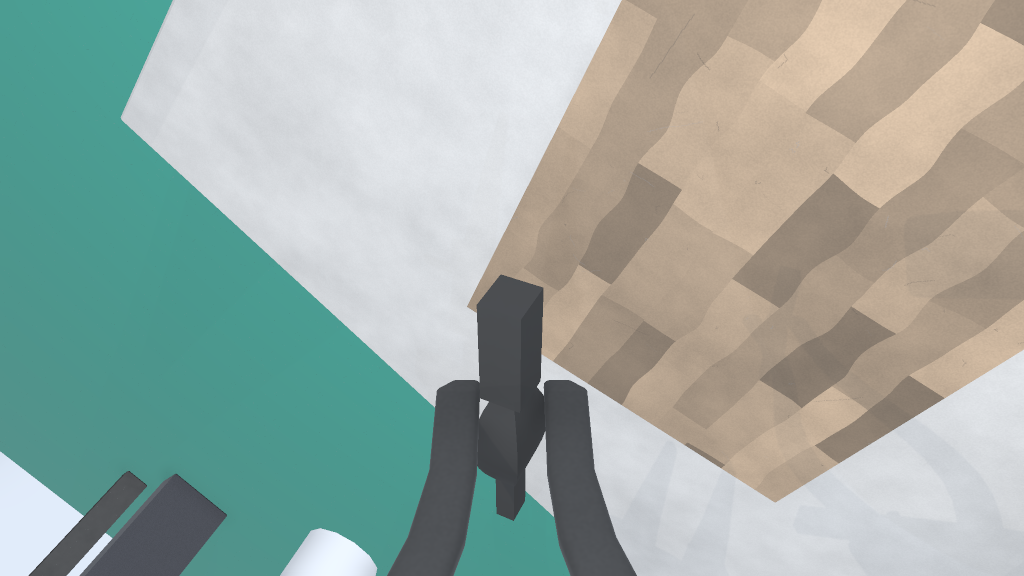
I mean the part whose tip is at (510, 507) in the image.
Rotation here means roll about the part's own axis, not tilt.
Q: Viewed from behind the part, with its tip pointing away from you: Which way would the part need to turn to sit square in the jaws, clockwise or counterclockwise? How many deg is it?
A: counterclockwise, 26°
